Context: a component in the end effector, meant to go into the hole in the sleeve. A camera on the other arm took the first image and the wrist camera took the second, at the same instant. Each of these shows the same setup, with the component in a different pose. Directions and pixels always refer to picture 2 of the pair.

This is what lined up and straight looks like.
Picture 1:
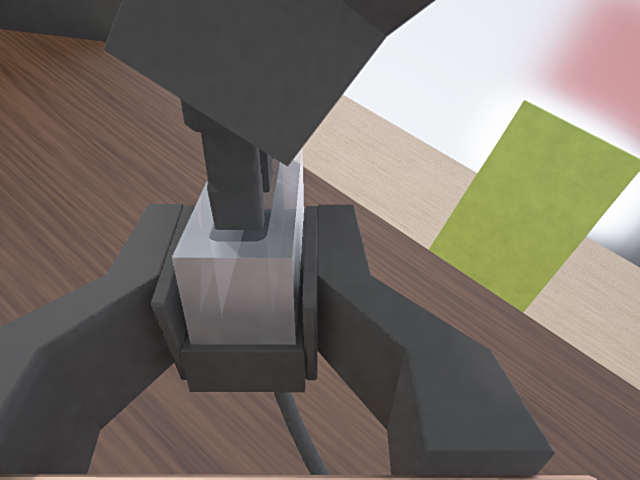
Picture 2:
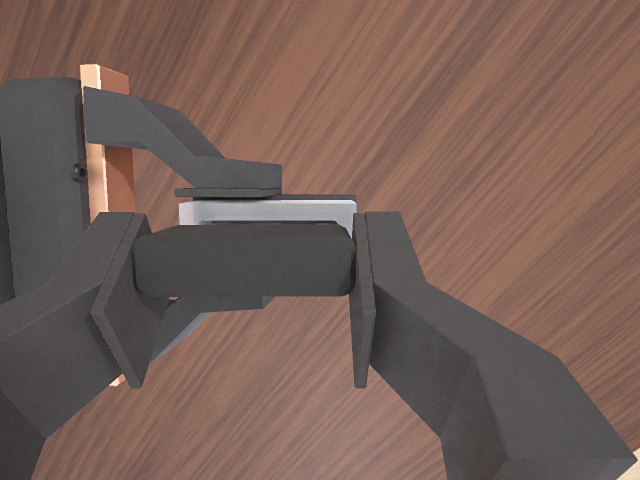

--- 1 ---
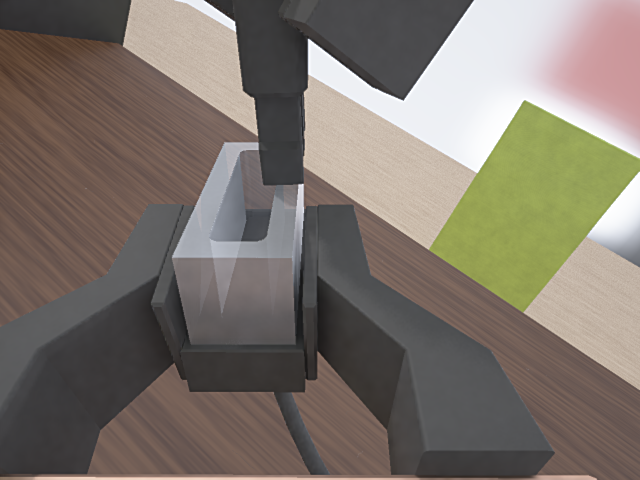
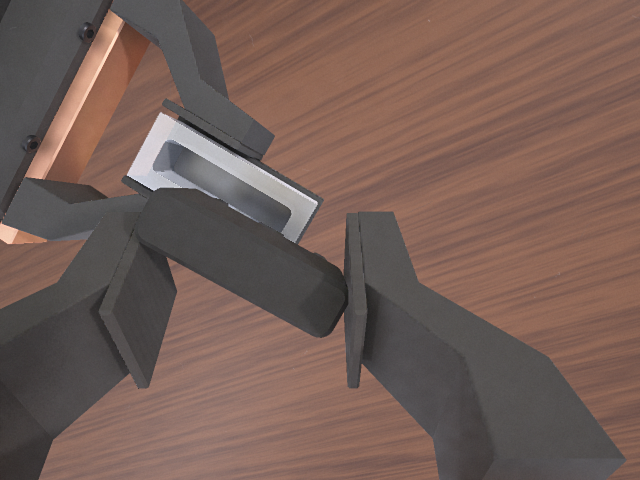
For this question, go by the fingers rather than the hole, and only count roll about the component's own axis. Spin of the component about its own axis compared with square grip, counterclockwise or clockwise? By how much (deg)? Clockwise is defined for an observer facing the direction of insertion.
clockwise, 29 degrees
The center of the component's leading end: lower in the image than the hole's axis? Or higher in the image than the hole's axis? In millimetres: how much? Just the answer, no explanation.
lower, 13 mm
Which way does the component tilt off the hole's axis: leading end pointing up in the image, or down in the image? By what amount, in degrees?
down, 1 degree
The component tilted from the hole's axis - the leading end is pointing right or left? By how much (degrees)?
left, 1 degree
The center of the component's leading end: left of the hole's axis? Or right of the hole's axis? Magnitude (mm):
right, 11 mm
